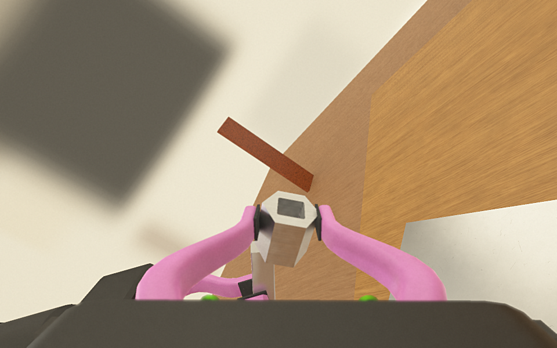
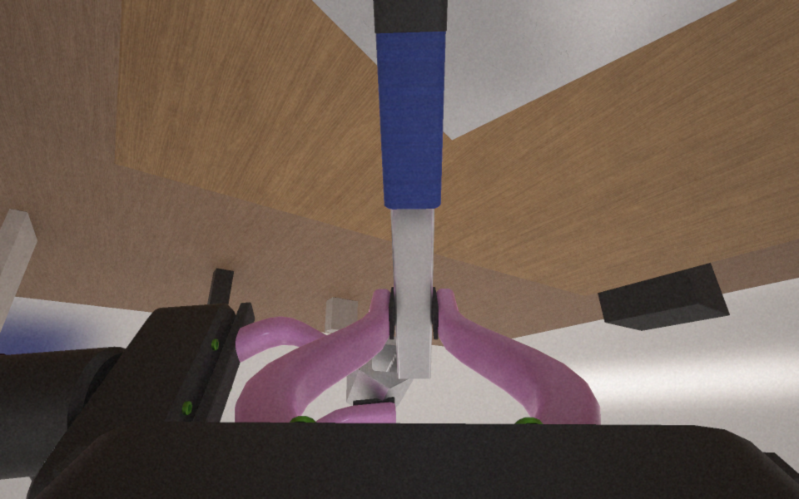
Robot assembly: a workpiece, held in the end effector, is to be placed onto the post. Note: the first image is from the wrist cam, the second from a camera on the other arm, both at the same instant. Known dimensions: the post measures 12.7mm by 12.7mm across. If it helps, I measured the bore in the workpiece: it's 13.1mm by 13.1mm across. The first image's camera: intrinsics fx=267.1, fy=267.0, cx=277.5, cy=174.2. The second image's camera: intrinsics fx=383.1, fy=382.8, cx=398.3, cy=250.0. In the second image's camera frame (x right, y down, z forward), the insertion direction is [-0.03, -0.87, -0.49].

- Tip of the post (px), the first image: (261, 246)
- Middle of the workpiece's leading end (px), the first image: (280, 247)
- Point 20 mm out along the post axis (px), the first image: (260, 213)
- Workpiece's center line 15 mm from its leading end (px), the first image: (286, 226)
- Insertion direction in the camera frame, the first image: [0.02, 0.97, 0.25]
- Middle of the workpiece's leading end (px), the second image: (387, 357)
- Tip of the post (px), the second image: (414, 366)
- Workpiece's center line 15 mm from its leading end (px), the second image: (378, 376)
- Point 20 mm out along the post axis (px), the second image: (414, 400)
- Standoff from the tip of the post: 4.9 mm
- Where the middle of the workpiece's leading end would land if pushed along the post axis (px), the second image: (386, 349)
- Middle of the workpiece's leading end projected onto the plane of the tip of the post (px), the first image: (280, 255)

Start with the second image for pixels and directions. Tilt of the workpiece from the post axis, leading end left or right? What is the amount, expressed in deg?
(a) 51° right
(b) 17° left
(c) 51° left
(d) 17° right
d

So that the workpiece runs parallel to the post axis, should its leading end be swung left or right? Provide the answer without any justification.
Left

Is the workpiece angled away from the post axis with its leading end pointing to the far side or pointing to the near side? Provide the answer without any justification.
Near side

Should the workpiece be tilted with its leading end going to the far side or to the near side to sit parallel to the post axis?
Far side

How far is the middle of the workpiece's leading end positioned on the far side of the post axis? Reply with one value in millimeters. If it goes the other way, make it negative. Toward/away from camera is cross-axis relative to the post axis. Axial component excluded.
9.9

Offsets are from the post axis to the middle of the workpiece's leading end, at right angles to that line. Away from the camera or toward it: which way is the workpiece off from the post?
away

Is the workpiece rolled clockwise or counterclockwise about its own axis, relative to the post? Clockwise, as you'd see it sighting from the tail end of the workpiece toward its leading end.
Clockwise

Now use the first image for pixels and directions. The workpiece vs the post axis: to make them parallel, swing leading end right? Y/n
Yes

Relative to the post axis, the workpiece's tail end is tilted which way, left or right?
Right
